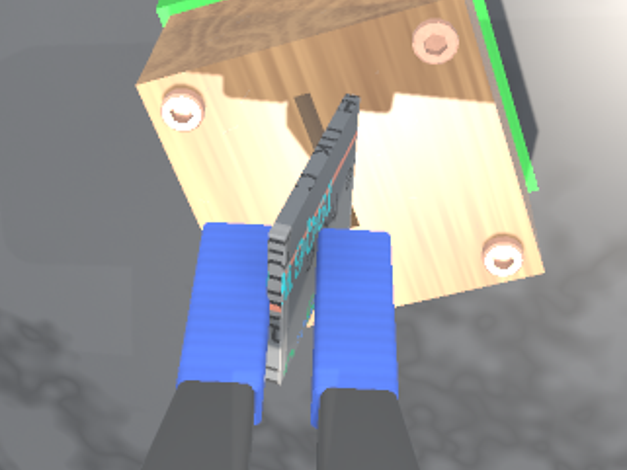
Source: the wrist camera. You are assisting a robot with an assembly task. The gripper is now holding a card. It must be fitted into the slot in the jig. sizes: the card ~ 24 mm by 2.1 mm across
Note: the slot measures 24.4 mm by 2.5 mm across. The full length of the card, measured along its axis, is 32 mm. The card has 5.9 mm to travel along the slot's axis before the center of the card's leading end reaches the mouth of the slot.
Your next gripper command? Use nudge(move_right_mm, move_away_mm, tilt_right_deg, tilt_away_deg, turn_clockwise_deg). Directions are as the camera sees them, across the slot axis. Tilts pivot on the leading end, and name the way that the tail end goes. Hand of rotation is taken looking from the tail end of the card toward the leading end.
nudge(-3.0, 3.9, 13, -5, -22)

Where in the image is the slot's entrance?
(327, 163)

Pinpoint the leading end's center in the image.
(348, 163)

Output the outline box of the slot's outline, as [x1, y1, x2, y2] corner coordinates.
[293, 92, 360, 229]

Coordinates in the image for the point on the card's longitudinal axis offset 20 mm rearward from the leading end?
(305, 250)

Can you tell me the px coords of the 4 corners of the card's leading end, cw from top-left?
(346, 92), (360, 95), (350, 229), (336, 226)

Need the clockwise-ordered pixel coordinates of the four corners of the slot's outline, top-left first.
(293, 97), (309, 92), (360, 225), (344, 229)

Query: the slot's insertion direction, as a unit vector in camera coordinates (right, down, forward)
[0.05, -0.44, 0.90]

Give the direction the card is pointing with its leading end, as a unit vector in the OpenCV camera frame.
[0.29, -0.48, 0.83]

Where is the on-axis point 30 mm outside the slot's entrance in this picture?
(314, 287)

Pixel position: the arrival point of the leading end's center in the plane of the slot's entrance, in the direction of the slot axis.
(349, 143)

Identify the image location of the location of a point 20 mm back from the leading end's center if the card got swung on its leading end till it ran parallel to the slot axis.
(342, 245)
